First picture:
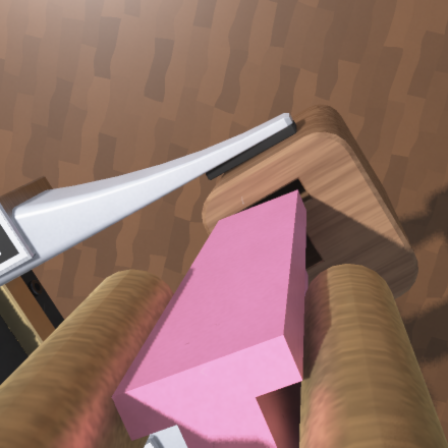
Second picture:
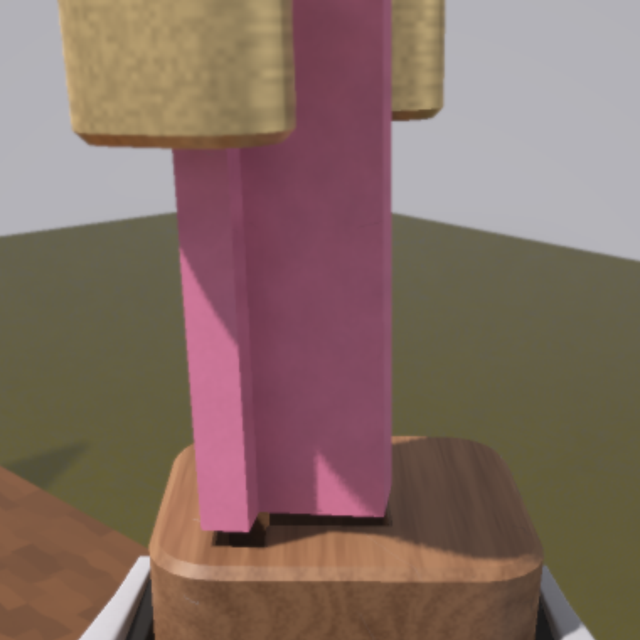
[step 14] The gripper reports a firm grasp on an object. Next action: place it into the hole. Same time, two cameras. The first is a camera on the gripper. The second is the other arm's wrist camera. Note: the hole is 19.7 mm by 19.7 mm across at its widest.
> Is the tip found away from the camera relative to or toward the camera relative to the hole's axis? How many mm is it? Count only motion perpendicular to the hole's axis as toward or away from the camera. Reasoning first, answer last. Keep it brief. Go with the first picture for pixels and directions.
The first picture: tip at (274, 243), hole at (283, 235)
The second picture: tip at (304, 497), hole at (304, 506)
Let g be the gap along the axis, d the offset away from the first picture's camera, and s the offset to the right in the first picture
s ≈ -1.8 mm
In the first picture it looks 2.3 mm out along the axis: 0.34 g + 0.94 d + 0.02 s = 2.3
In the second picture it looks 1.0 mm out along the axis: 0.9 g - 0.29 d + 0.33 s = 1.0
Solving: g = 2.3 mm, d = 1.7 mm
Answer: away, 1.7 mm
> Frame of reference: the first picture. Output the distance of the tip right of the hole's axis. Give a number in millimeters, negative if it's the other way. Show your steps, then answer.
Tip at (274, 243), hole at (283, 235)
Gap along the axis ≈ 2.3 mm
Pushed straight in, it lands at (275, 240)
Its miss has a component of 7.9 px left
Scale that way ≈ 4.3 px/mm
Offset = 7.9 / 4.3 = 1.8 mm
Answer: -1.8
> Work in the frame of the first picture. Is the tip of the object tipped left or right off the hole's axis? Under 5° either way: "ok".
ok
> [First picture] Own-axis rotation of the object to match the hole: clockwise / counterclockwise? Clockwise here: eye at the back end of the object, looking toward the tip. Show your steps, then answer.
Across its tip, its midline runs from (235, 258) to (313, 228)
Matched to the hole, that would run from (238, 264) to (310, 222)
So it's rolled about 9° clockwise
Answer: counterclockwise
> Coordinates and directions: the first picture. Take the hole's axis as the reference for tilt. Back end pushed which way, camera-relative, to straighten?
Away from the camera.
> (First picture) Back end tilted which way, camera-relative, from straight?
Toward the camera.
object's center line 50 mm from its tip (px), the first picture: (251, 356)
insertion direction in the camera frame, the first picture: [0.06, -0.18, 0.98]
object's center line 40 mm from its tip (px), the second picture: (291, 135)
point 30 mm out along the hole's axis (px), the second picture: (306, 254)
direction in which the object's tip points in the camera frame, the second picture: [0.02, 0.92, 0.39]
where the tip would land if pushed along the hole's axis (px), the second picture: (304, 515)
